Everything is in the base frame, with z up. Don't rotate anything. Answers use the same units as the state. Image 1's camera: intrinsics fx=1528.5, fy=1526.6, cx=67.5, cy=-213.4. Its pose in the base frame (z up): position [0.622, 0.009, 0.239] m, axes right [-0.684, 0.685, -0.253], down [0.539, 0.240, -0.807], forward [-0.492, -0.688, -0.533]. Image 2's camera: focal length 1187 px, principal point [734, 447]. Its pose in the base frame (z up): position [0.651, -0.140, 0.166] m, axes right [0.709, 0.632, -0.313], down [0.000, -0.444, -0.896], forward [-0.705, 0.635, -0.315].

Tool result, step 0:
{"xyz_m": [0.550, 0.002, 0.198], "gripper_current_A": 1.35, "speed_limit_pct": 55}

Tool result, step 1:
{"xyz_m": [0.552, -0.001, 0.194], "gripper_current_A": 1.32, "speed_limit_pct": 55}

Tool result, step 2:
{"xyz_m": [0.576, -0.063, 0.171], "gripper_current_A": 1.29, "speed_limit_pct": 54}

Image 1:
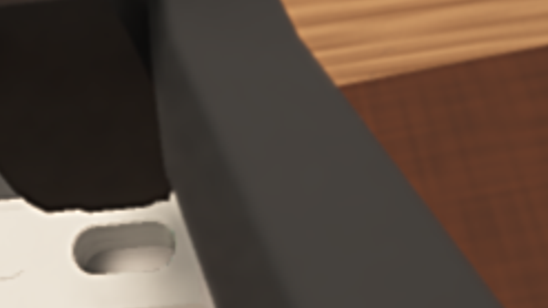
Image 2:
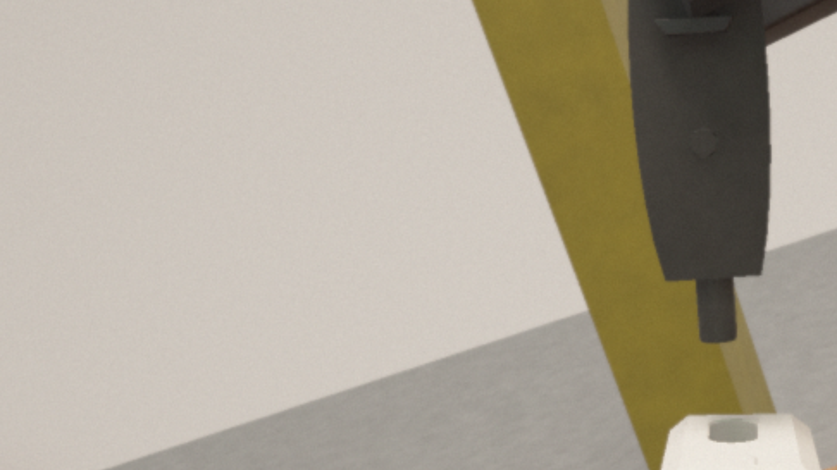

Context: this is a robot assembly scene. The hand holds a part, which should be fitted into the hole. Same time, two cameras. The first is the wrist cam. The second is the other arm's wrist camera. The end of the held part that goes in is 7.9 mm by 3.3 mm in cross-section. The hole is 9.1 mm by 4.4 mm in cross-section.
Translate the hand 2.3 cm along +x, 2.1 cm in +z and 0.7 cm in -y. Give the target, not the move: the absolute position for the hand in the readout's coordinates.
[0.599, -0.070, 0.192]
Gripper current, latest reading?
1.29 A
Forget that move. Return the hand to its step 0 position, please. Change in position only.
[-0.026, 0.065, 0.027]
